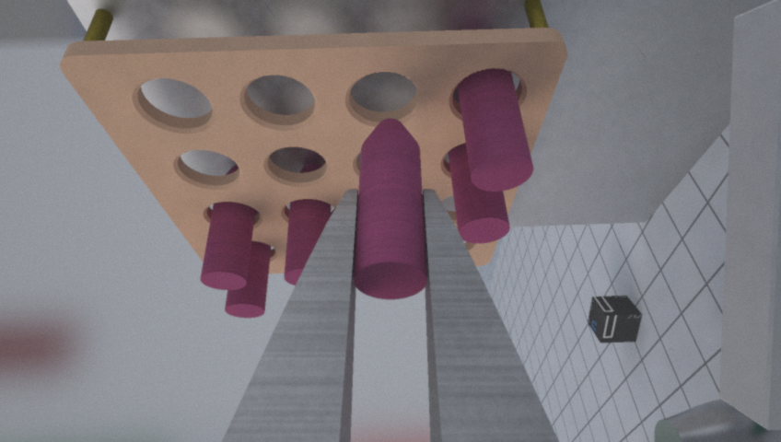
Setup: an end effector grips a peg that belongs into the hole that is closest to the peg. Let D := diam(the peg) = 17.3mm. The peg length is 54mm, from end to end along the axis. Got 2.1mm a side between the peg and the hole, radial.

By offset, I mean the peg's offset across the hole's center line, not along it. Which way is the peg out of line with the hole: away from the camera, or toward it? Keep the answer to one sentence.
It is out of line away from the camera.
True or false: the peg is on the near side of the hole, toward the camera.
False
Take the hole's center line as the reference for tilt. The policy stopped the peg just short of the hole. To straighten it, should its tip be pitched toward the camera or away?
Its tip should be pitched toward the camera.
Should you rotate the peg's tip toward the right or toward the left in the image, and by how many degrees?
Toward the left, 2°
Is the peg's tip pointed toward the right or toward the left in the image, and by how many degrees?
Toward the right, 2°
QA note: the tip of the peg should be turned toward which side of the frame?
Left
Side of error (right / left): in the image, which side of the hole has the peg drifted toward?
Right
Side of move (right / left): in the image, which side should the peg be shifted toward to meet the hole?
Left
